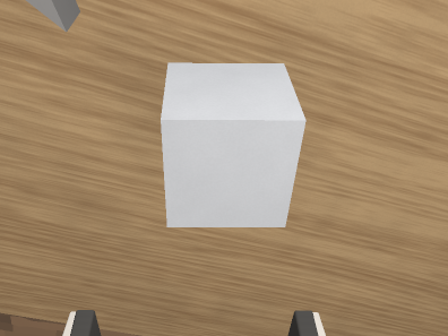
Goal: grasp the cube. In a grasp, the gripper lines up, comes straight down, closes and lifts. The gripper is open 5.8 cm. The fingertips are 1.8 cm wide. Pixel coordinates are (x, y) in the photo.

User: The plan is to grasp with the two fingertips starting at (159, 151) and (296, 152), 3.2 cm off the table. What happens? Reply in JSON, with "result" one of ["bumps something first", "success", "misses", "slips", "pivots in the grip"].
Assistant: {"result": "success"}
